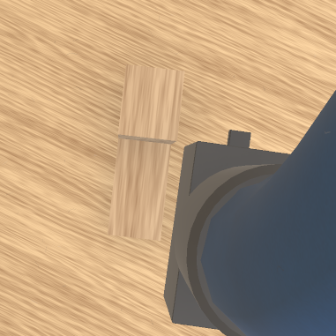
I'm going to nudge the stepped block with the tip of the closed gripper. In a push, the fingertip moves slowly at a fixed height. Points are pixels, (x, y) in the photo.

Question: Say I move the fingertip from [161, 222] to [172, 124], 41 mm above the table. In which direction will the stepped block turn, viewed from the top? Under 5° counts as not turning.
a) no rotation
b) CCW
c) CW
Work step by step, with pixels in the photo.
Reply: In the photo, it goes mostly up.
The center of mass is at [146, 128].
The push's line passes right of the center of mass.
Pushing up, right of the center of mass, turns it counterclockwise.
Answer: b
